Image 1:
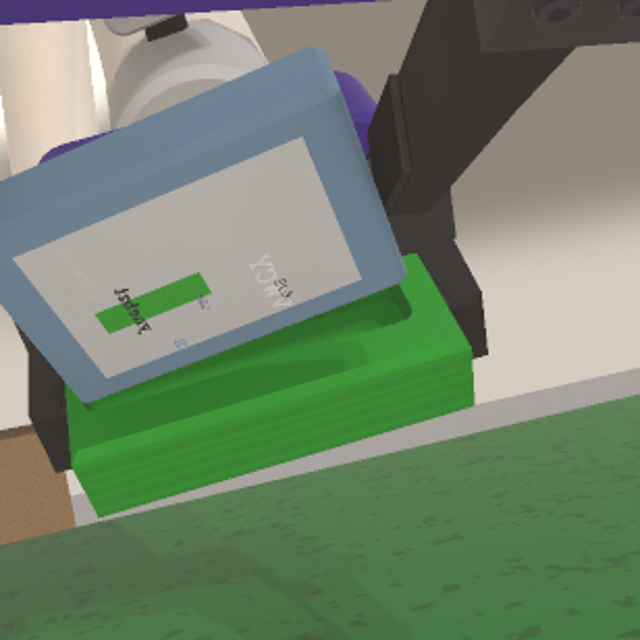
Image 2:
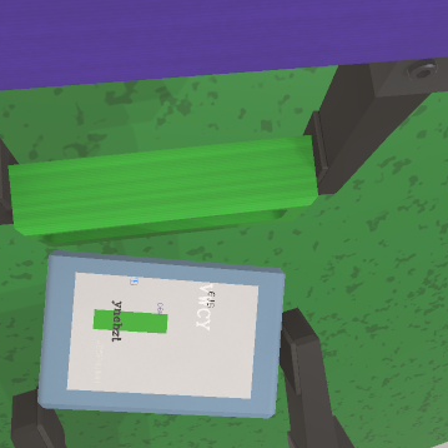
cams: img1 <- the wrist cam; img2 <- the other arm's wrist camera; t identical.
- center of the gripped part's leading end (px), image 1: (237, 321)
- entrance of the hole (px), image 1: (242, 338)
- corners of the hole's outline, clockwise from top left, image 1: (79, 357), (389, 266), (416, 317), (84, 415)
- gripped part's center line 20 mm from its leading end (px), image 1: (188, 236)
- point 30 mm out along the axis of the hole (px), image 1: (202, 198)
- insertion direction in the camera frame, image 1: [0.19, 0.70, 0.69]
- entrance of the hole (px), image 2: (165, 226)
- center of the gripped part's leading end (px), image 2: (169, 260)
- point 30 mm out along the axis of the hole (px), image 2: (178, 347)
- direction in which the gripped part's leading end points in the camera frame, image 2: [0.07, -1.00, 0.01]
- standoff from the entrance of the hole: 8.0 mm
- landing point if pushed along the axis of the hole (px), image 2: (166, 229)
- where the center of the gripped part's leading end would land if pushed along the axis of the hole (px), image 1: (247, 355)
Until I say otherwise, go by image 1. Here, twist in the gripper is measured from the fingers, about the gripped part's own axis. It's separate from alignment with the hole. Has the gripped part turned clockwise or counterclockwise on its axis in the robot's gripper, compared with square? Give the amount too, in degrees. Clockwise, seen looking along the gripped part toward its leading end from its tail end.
0.9° counterclockwise
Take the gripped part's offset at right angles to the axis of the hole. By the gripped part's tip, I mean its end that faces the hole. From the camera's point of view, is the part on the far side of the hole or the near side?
The near side
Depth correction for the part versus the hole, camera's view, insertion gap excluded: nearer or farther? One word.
farther
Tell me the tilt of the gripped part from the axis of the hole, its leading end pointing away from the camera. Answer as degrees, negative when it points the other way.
+1.5
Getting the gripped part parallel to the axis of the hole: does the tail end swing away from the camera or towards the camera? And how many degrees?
1.5° away
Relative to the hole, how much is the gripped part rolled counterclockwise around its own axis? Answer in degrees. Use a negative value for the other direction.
-4.7
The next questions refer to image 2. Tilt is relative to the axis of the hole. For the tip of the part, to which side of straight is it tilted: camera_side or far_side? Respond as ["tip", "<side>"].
["tip", "camera_side"]
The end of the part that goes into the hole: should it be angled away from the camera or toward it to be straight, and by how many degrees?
Away from the camera, 1.8°
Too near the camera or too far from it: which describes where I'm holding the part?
Too far from it.
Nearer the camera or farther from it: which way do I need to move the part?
Nearer the camera.
